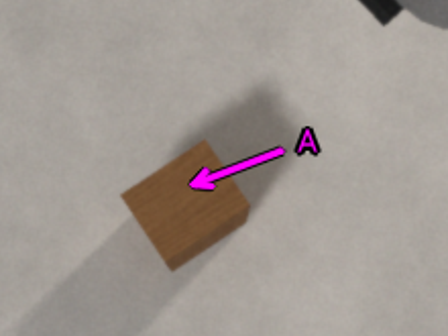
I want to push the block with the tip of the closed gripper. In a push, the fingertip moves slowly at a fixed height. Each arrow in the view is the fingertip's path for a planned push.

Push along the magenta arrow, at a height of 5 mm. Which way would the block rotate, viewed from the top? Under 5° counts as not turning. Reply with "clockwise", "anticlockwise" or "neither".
anticlockwise
